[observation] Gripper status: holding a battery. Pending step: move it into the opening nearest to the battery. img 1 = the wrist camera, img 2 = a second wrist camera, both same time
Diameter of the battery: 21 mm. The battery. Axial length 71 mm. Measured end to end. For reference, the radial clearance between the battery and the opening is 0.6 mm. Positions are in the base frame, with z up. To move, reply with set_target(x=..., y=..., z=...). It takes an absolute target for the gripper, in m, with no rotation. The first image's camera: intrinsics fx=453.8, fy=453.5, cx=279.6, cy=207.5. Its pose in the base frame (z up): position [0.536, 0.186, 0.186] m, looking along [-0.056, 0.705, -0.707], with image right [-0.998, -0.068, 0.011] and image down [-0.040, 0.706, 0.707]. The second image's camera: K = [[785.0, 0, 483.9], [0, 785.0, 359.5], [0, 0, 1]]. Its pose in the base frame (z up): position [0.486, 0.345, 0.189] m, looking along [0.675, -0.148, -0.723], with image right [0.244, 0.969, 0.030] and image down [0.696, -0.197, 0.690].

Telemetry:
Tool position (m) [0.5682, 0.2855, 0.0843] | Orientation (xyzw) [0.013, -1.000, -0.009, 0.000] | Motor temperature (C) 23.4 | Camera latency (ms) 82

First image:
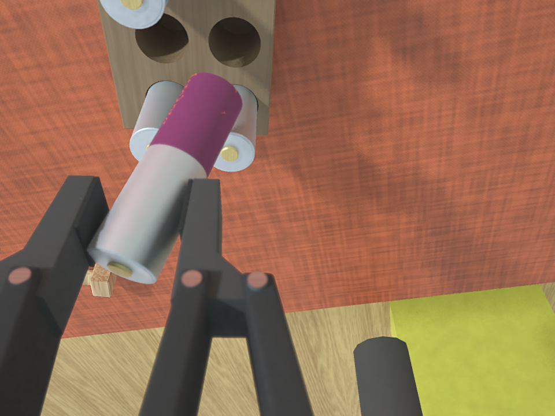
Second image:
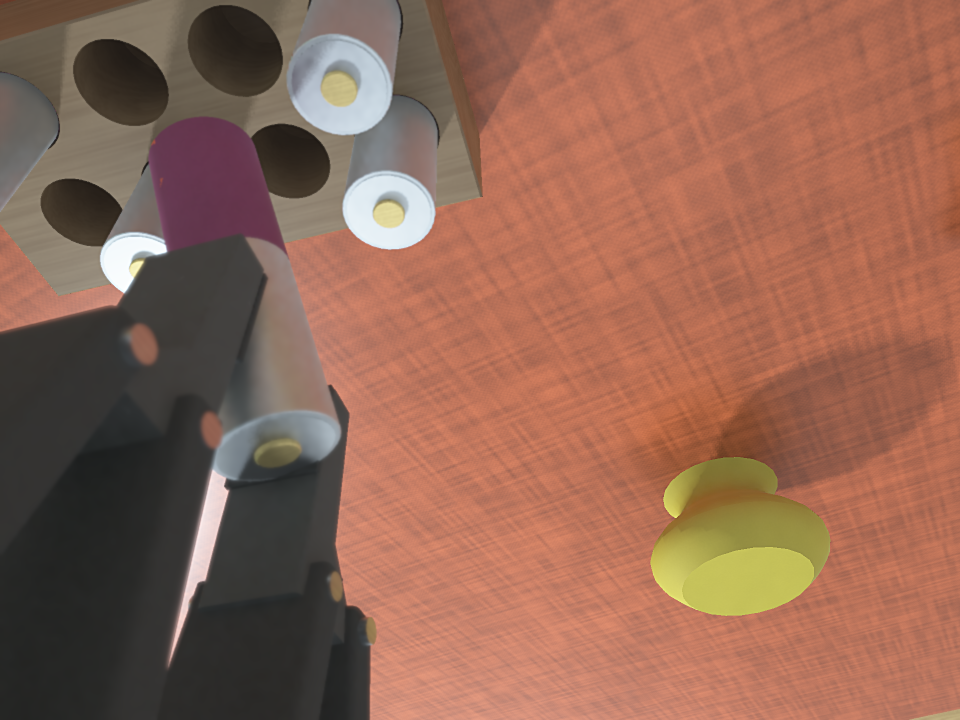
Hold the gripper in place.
set_target(x=0.5682, y=0.2855, z=0.0843)
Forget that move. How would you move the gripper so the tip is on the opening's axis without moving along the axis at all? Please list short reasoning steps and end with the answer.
Now at [0.5682, 0.2855, 0.0843]
Move by [-0.0044, 0.0002, 0.0000]
x: 0.5682 - 0.0044 = 0.5638
y: 0.2855 + 0.0002 = 0.2857
z: 0.0843 + 0.0000 = 0.0843
Answer: set_target(x=0.5638, y=0.2857, z=0.0843)
